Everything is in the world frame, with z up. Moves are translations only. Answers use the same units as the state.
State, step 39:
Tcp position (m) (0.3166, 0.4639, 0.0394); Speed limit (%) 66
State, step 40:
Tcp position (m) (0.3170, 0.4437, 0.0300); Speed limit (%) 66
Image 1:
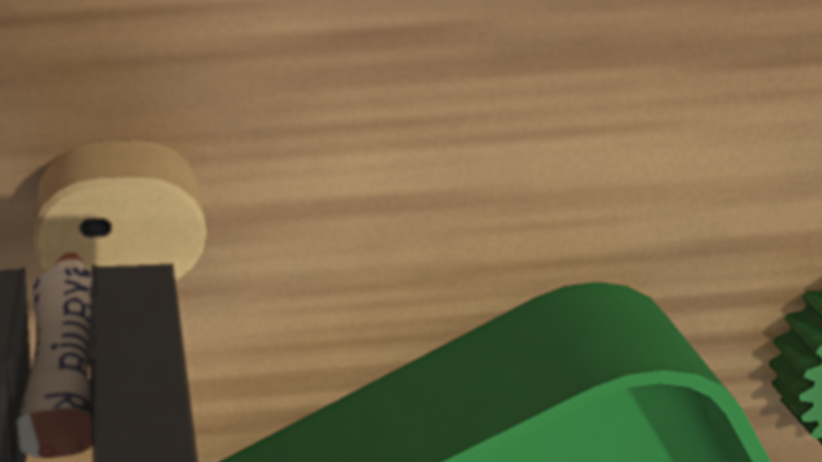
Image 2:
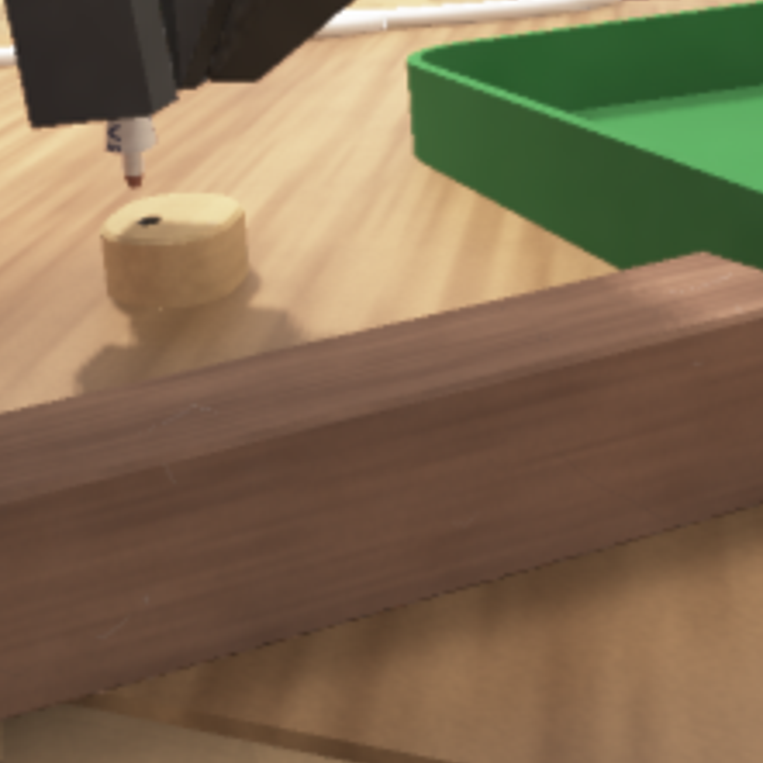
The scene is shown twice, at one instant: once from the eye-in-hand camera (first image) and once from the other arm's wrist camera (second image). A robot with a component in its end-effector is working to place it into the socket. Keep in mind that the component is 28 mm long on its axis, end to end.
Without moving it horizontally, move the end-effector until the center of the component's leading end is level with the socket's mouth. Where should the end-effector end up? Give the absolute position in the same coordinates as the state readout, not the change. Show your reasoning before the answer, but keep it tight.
Now at (0.3170, 0.4437, 0.0300)
Move by (0.0000, 0.0000, -0.0063)
x: 0.3170 + 0.0000 = 0.3170
y: 0.4437 + 0.0000 = 0.4437
z: 0.0300 - 0.0063 = 0.0237
Answer: (0.3170, 0.4437, 0.0237)
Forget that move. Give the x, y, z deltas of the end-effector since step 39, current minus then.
(0.0004, -0.0202, -0.0094)
